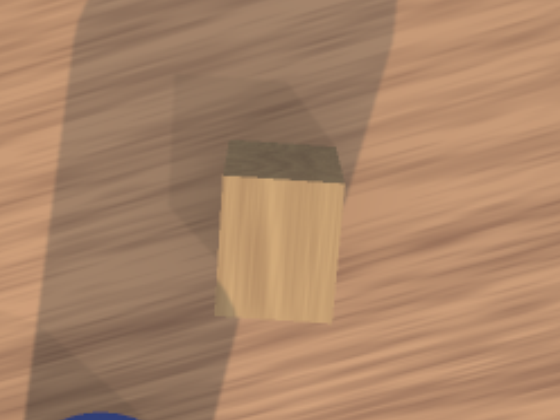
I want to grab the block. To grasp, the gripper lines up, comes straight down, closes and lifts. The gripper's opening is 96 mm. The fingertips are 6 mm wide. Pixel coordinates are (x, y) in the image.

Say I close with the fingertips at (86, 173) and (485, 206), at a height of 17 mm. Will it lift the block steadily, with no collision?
Yes.
